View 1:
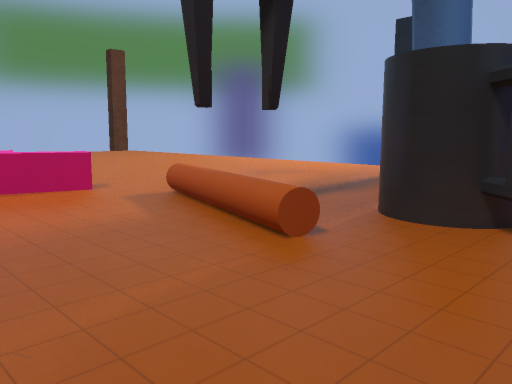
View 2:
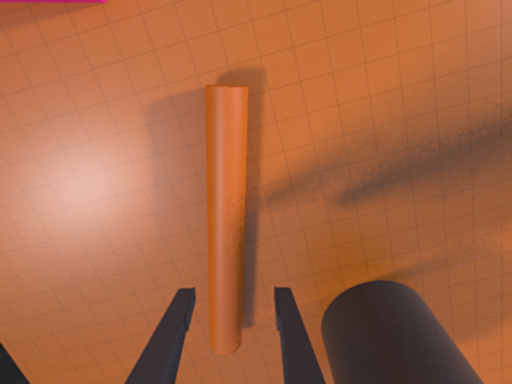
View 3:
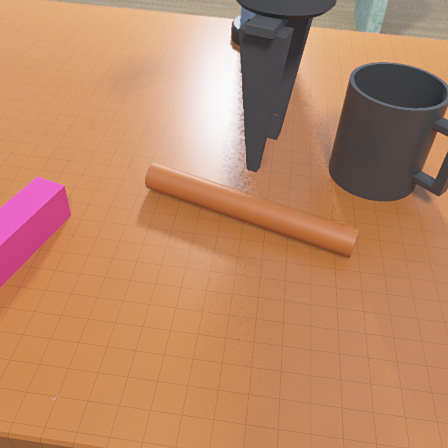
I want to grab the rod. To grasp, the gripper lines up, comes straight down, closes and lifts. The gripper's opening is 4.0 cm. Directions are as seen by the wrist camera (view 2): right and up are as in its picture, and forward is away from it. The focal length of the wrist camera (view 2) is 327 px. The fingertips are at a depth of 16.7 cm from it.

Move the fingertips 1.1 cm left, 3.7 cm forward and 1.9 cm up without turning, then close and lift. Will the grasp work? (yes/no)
no
